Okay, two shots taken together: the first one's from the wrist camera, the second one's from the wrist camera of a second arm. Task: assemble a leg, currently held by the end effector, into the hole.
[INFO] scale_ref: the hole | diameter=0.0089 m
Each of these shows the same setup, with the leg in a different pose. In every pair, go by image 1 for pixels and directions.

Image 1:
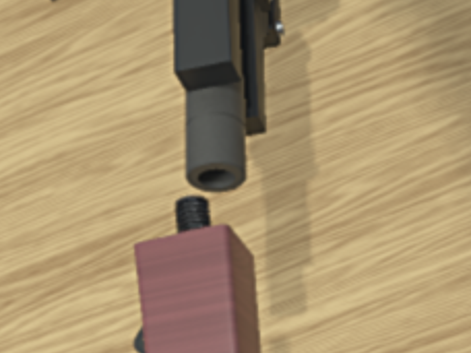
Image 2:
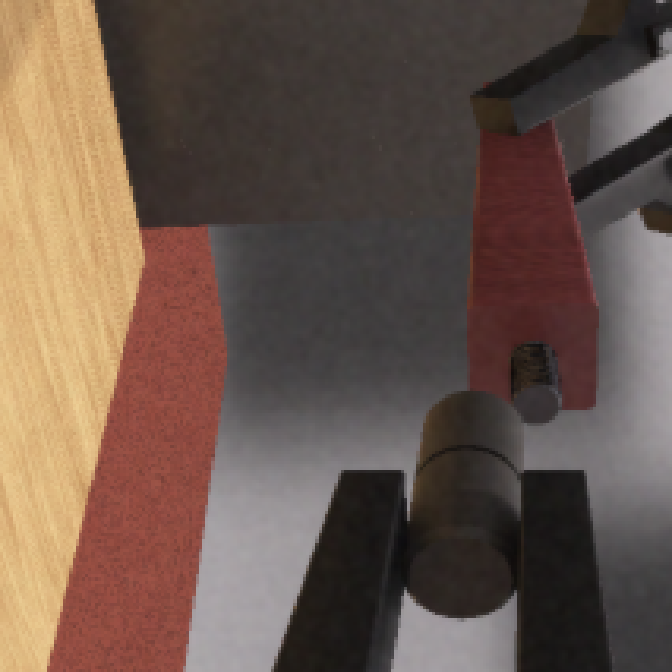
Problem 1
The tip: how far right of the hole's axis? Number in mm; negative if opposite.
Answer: -5.6

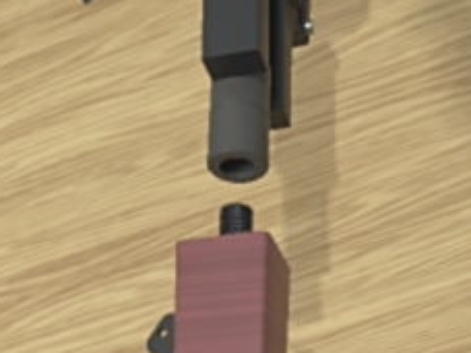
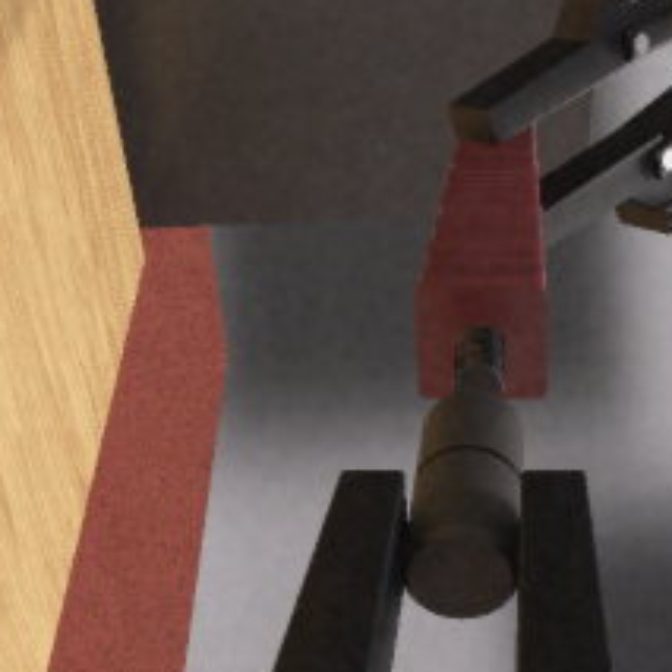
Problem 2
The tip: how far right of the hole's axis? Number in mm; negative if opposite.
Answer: 0.0

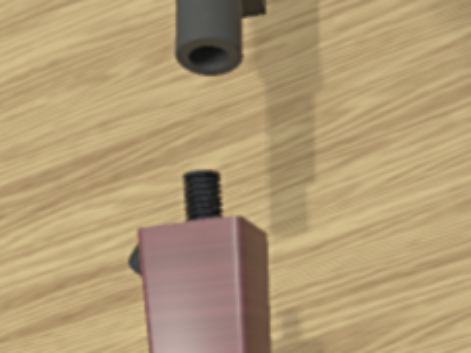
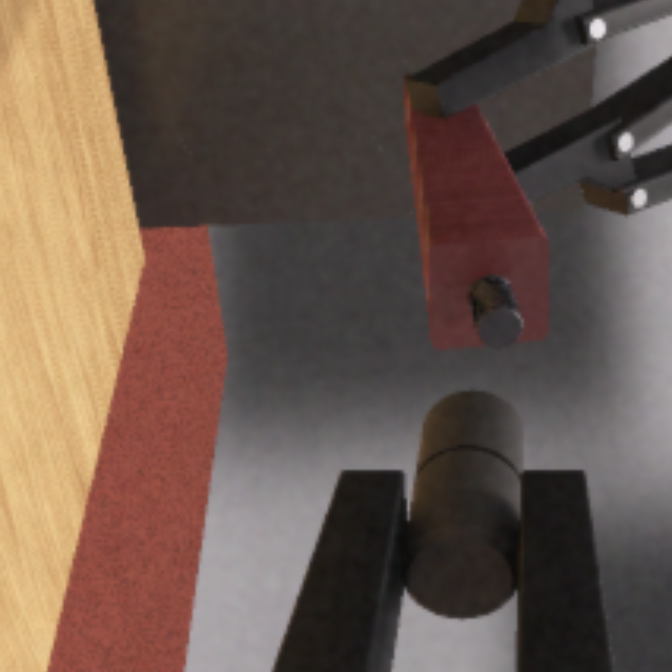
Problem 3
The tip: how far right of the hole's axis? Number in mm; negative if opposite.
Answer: -1.4

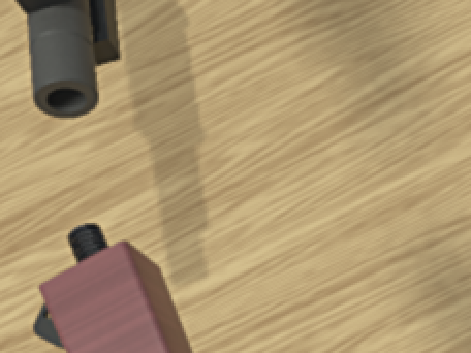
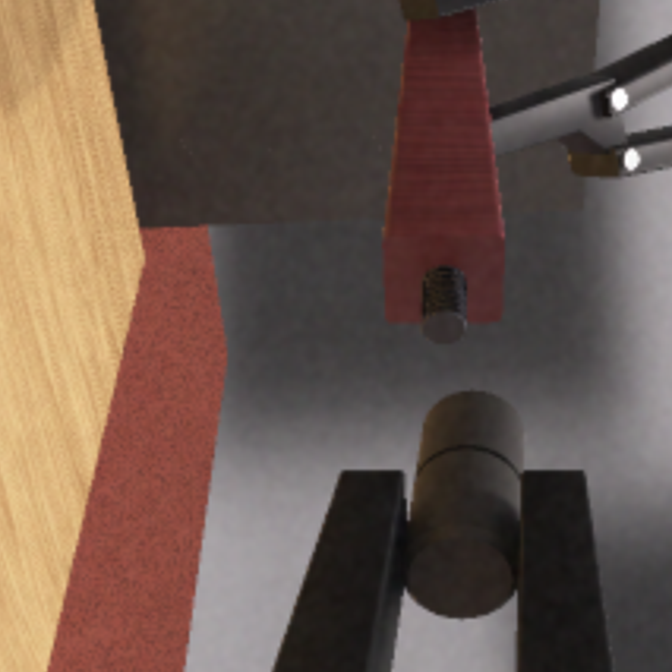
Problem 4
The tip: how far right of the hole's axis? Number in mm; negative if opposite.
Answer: +1.1
